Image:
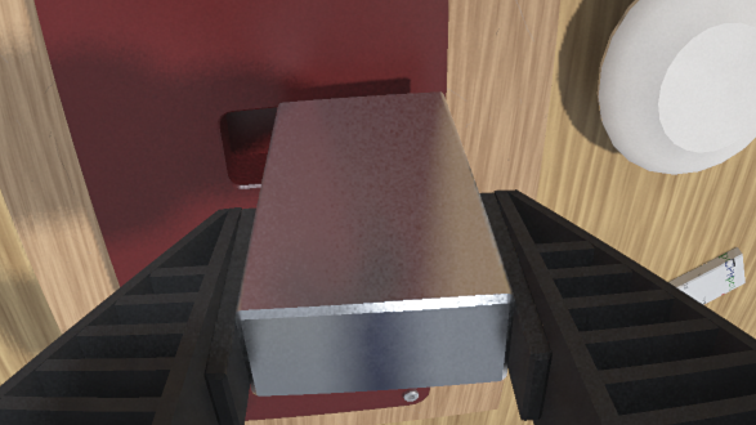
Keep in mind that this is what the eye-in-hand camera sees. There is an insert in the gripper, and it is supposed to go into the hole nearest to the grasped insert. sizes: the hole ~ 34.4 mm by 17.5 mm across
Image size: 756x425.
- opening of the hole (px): (308, 144)
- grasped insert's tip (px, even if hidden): (362, 128)
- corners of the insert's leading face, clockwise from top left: (281, 104), (439, 94), (440, 152), (289, 162)
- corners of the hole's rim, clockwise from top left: (217, 114), (393, 98), (394, 172), (229, 188)
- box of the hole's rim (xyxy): [217, 98, 394, 188]
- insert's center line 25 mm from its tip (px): (367, 195)
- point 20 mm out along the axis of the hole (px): (314, 203)
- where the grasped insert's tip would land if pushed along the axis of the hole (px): (358, 108)
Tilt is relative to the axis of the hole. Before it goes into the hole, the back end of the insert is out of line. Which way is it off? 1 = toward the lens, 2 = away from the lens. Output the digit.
1
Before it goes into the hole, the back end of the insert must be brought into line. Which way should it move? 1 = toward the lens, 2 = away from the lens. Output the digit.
2
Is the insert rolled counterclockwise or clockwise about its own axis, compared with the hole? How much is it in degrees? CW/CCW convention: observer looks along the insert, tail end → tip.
1 degree counterclockwise
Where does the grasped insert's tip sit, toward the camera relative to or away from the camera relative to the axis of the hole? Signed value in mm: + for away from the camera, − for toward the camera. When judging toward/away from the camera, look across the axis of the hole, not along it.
-6.3
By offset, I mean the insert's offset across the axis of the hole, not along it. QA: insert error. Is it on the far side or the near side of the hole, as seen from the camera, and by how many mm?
Near side, 6.3 mm
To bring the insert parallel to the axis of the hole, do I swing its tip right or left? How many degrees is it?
4 degrees left
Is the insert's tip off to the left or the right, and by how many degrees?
The right, 4°
